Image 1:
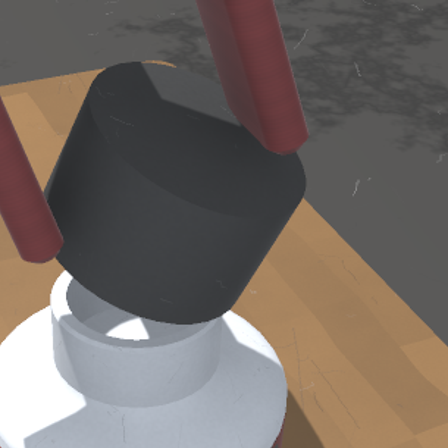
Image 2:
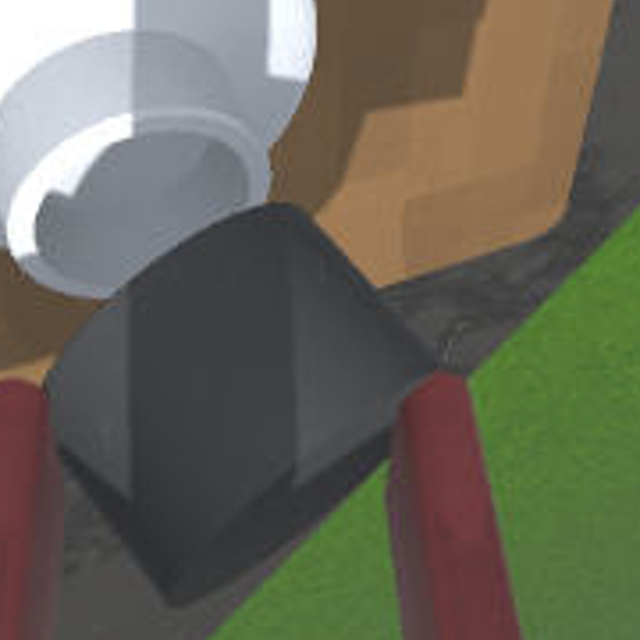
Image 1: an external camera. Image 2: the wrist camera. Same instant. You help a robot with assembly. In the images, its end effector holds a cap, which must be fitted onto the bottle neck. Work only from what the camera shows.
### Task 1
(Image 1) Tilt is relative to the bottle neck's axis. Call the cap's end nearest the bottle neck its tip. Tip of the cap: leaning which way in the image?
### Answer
Left

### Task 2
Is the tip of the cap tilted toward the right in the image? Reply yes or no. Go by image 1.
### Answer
no
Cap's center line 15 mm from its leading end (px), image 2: (261, 428)

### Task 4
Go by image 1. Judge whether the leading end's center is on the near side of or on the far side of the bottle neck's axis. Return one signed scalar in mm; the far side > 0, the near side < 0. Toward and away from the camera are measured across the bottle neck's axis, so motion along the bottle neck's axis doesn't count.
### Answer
-3.5
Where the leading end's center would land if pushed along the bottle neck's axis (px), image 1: (141, 306)
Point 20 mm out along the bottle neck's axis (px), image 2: (196, 353)
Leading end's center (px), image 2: (175, 323)
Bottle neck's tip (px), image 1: (137, 294)

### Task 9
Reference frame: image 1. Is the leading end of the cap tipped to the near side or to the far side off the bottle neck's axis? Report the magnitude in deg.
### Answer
4° to the far side

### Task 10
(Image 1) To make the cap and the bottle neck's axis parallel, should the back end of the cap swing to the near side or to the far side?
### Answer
Far side
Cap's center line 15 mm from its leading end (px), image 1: (178, 177)
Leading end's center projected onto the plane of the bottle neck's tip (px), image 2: (142, 234)
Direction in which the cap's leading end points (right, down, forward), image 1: [-0.41, 0.66, 0.62]
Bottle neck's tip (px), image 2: (143, 213)

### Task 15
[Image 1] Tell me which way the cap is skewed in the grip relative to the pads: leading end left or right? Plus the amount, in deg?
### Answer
37° left
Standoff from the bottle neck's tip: 13.4 mm
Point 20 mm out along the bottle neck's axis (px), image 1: (138, 200)
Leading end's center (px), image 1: (142, 244)

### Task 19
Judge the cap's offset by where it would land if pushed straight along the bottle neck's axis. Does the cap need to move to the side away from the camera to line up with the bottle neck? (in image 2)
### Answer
No

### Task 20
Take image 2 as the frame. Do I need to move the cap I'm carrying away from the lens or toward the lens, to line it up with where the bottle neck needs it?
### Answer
I need to move it toward the lens.

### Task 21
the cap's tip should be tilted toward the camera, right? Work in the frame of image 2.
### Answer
no

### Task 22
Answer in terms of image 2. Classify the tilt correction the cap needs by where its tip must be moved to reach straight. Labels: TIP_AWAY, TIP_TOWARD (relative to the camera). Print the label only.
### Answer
TIP_AWAY
